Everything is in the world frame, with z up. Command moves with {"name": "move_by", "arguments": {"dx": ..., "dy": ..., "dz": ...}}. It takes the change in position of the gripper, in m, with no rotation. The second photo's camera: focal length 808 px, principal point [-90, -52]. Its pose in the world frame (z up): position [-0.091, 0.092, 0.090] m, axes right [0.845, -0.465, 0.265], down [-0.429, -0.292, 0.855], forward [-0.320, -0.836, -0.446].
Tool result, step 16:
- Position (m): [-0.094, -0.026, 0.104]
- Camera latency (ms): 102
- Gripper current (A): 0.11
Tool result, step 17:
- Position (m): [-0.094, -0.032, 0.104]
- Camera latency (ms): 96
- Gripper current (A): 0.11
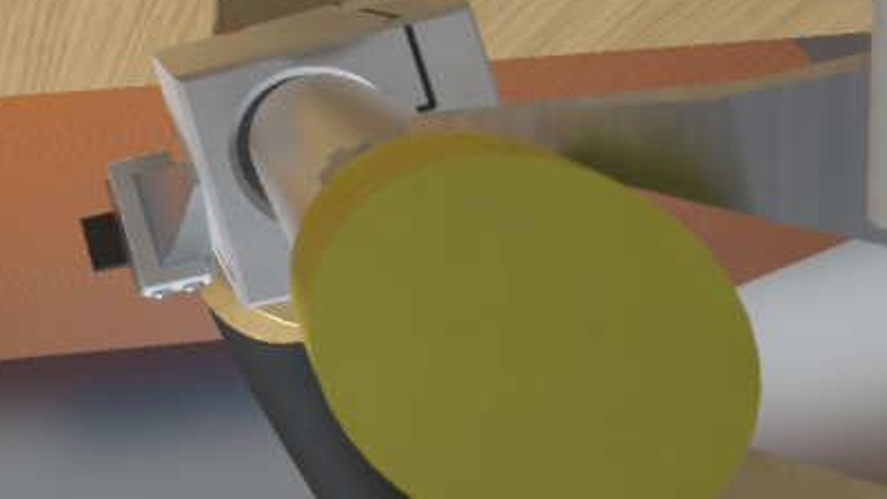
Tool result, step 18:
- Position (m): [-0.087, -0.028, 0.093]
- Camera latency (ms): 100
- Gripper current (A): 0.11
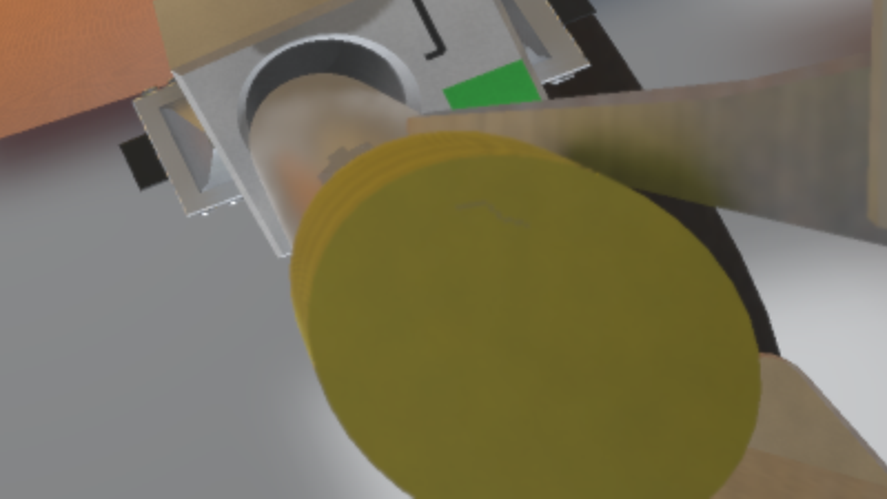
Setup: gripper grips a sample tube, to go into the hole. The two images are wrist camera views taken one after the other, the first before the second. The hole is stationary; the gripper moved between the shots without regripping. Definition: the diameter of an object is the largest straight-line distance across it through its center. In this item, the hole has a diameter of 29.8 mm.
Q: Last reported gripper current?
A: 0.11 A

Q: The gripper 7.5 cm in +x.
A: {"name": "move_by", "arguments": {"dx": 0.075, "dy": 0.000, "dz": 0.000}}

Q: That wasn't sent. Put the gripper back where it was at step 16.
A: {"name": "move_by", "arguments": {"dx": -0.007, "dy": 0.002, "dz": 0.011}}
